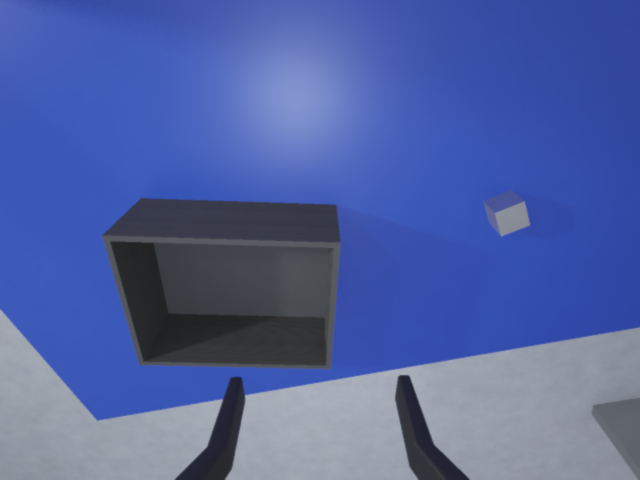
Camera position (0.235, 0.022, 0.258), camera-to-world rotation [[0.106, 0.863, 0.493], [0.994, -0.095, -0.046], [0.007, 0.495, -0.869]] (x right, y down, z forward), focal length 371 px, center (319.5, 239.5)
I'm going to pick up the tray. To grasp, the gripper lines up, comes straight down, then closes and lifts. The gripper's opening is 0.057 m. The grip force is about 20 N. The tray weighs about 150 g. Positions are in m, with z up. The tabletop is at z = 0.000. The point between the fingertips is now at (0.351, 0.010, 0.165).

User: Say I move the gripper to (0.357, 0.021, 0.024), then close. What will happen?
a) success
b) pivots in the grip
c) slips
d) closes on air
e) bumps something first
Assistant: e

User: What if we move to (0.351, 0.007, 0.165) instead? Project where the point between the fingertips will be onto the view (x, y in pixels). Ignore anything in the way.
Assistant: (313, 389)

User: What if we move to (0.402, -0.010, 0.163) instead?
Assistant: (288, 463)
